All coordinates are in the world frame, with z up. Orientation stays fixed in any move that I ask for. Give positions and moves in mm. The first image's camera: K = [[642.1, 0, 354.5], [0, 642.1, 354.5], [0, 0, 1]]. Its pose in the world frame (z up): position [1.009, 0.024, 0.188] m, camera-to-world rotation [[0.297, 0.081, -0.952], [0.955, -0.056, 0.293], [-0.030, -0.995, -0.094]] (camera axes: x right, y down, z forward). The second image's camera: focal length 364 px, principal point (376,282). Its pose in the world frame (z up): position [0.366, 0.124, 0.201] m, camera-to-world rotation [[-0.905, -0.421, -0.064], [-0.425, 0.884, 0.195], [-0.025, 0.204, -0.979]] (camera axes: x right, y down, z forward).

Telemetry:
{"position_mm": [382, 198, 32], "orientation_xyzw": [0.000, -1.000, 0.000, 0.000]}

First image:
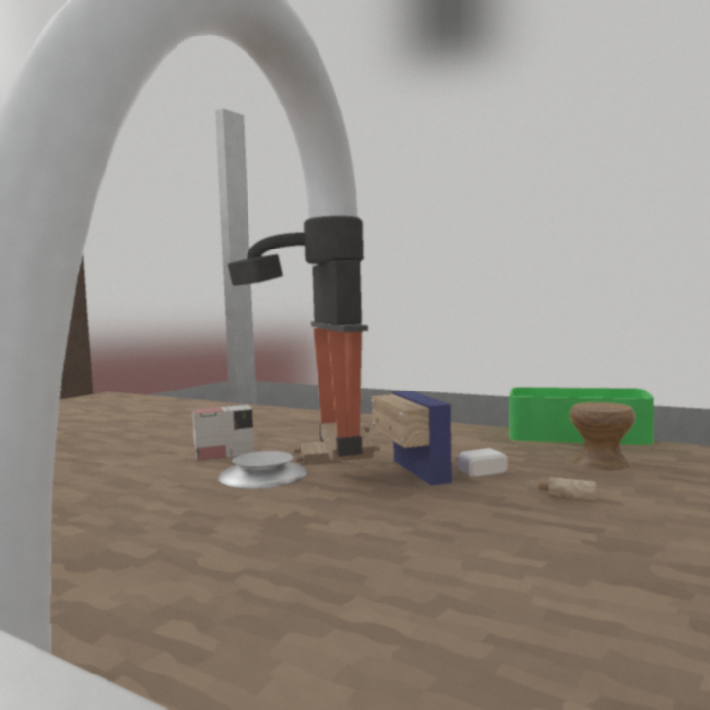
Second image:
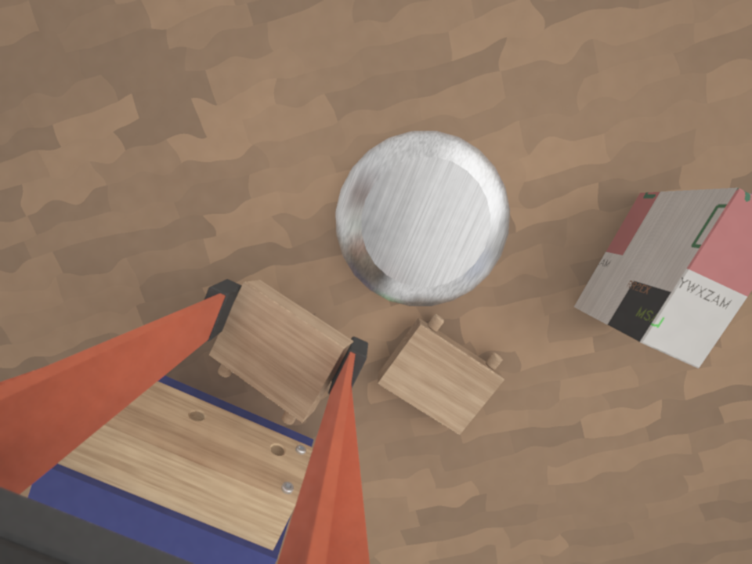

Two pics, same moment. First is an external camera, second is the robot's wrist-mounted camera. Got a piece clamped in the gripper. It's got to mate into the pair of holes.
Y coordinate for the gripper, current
198

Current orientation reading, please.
[0.000, -1.000, 0.000, 0.000]
